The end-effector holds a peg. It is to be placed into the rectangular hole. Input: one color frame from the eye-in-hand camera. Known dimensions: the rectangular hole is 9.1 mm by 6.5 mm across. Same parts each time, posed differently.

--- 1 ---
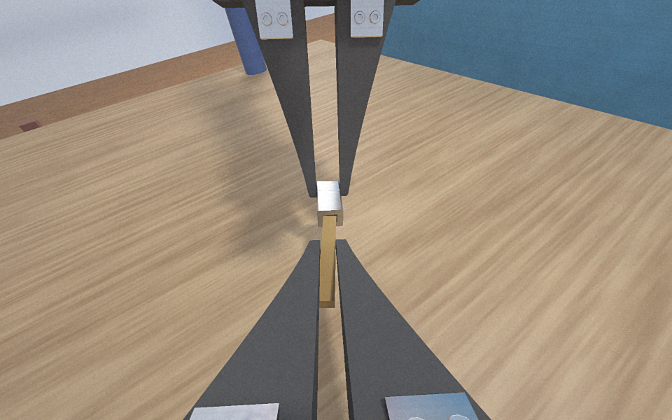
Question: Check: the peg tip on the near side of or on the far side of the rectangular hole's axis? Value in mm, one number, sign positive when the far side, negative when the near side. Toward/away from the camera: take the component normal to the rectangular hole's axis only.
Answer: -5.9
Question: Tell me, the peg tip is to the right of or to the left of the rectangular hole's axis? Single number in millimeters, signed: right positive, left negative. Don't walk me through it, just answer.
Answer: -0.4
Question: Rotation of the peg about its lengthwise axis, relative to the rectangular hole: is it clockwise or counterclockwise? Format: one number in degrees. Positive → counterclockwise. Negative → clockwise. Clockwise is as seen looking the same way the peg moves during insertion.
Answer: 0
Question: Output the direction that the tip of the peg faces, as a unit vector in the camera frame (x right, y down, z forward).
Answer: [0.00, -0.62, 0.79]

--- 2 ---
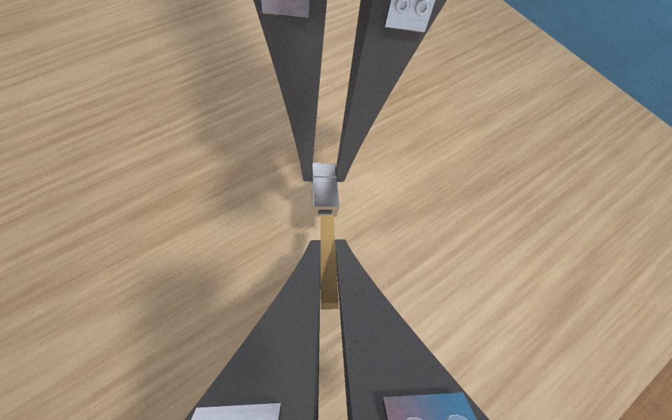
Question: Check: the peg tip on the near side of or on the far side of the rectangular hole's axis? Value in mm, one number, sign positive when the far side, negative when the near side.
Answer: -4.8
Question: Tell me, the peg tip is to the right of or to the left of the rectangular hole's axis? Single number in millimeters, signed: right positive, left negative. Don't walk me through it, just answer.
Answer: 1.1
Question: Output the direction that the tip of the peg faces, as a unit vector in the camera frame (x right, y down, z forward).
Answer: [-0.05, -0.65, 0.76]
